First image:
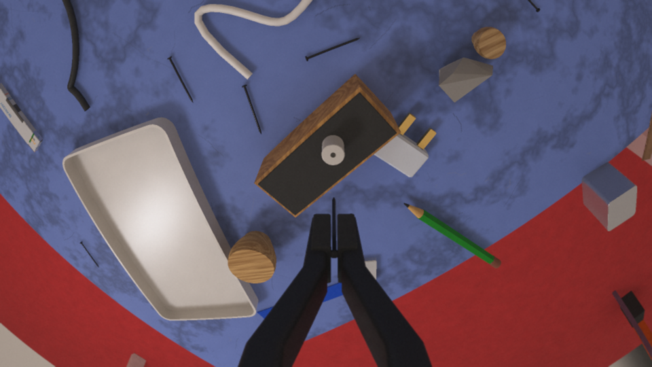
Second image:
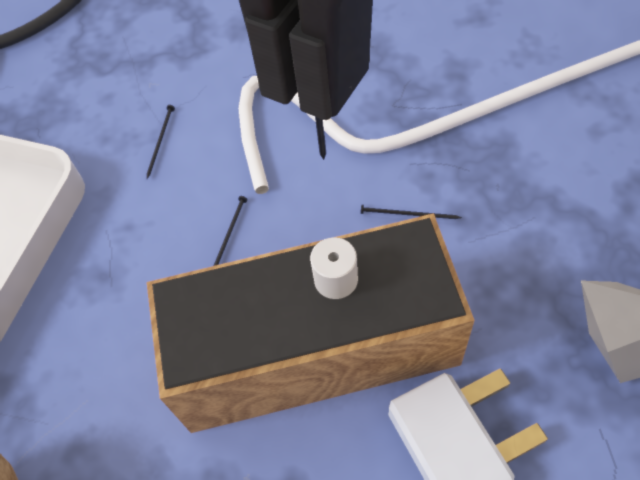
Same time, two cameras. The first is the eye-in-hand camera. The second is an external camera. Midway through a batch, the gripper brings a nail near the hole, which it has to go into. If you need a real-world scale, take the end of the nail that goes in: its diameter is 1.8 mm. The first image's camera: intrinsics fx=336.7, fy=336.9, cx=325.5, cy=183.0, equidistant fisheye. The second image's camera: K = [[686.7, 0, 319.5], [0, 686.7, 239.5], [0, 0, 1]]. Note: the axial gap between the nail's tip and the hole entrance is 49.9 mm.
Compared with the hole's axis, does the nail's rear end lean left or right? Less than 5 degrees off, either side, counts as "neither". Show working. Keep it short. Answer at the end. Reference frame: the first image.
Tip at (333, 197)
30 mm back along its center line: (334, 235)
If it were straight, that would be at (334, 235)
The difference has a component of 0.1 px left
At about 2.34 px/mm, that's 0.1 / 2.34 = 0.0 mm
Its rear end leans asin(0.0 / 30) = 0° that way
=> neither
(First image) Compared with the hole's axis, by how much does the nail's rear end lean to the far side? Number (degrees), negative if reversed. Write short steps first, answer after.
If it were straight, the nail would be seen about 33° from end-on
It's seen about 33° from end-on
Its rear end leans 33 - 33 = 0°
=> 0
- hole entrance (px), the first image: (333, 155)
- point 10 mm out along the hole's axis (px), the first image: (333, 162)
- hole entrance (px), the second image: (333, 256)
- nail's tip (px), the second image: (323, 159)
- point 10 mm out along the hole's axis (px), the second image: (331, 240)
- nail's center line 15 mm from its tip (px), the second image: (319, 120)
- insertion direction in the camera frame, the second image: [0.07, 0.50, 0.86]
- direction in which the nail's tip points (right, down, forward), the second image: [0.07, 0.50, 0.86]
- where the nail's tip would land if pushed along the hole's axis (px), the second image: (334, 255)
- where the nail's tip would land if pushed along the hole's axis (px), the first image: (333, 154)
